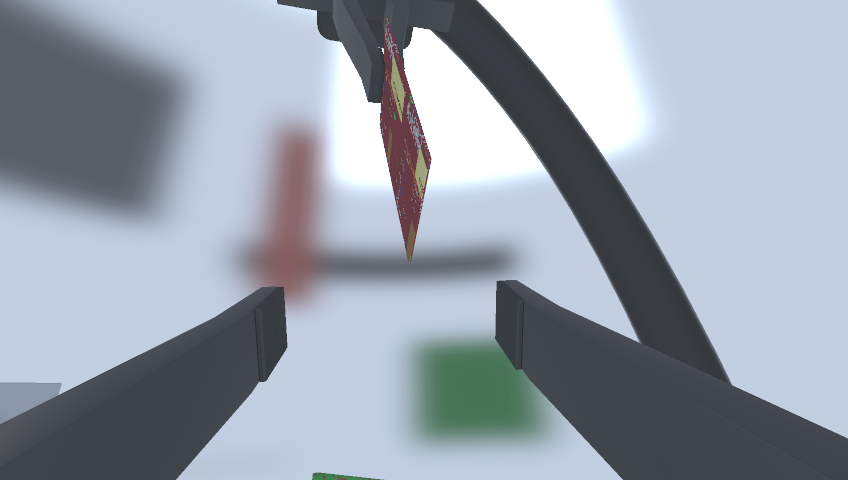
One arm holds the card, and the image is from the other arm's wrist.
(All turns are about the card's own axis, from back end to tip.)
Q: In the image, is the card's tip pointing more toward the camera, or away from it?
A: Toward
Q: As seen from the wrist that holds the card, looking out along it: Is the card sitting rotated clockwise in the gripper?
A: Yes
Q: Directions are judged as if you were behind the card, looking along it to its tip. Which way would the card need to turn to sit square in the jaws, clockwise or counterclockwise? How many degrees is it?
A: Counterclockwise, 4.8°
